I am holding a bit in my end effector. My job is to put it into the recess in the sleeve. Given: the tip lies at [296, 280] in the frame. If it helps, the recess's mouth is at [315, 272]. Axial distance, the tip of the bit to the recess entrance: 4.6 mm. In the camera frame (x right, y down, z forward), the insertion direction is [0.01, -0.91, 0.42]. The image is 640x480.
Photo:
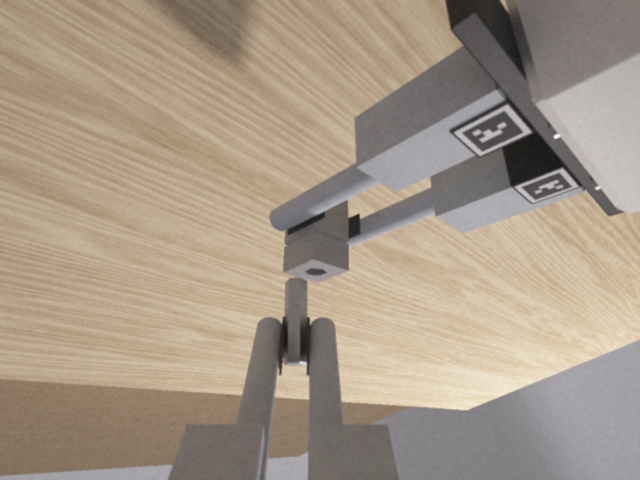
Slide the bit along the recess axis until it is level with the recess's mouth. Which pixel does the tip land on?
[296, 270]
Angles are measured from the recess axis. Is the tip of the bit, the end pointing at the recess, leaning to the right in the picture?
No
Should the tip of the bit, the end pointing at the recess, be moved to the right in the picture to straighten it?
Yes
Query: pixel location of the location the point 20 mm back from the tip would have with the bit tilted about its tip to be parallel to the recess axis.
[294, 327]
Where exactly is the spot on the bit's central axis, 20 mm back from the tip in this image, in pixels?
[295, 327]
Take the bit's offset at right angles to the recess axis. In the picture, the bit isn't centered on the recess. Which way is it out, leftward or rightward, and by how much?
Leftward, 8.2 mm
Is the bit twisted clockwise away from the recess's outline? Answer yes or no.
No
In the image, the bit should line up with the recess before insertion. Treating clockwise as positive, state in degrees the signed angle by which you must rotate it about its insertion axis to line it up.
+15°
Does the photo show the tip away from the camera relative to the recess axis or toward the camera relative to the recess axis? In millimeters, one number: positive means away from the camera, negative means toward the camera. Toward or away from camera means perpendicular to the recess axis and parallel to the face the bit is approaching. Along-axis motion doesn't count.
-1.6
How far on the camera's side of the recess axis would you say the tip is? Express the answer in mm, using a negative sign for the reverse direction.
1.6
